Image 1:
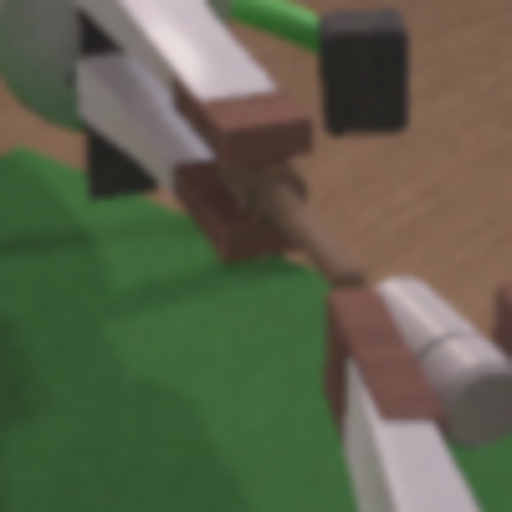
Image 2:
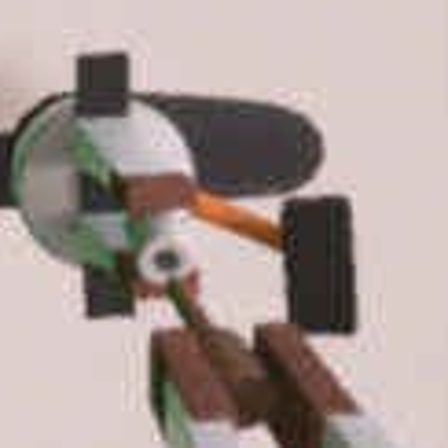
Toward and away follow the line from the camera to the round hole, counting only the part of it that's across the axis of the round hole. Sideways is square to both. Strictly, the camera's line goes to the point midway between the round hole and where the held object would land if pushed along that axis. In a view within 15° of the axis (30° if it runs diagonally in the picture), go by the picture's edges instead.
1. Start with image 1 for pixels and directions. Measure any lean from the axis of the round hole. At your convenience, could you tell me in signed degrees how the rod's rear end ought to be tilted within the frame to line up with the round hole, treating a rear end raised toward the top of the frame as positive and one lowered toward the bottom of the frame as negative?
-3°
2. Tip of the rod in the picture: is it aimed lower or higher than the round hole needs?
lower
